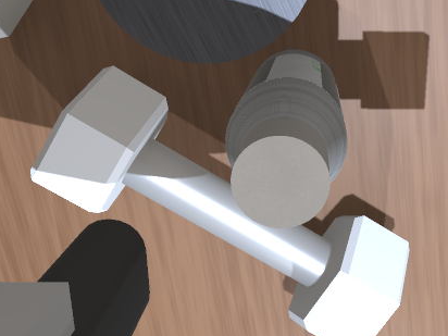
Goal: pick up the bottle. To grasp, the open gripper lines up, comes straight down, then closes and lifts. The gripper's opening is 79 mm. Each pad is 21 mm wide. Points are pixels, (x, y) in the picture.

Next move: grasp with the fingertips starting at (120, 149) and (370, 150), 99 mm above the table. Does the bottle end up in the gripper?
Yes.
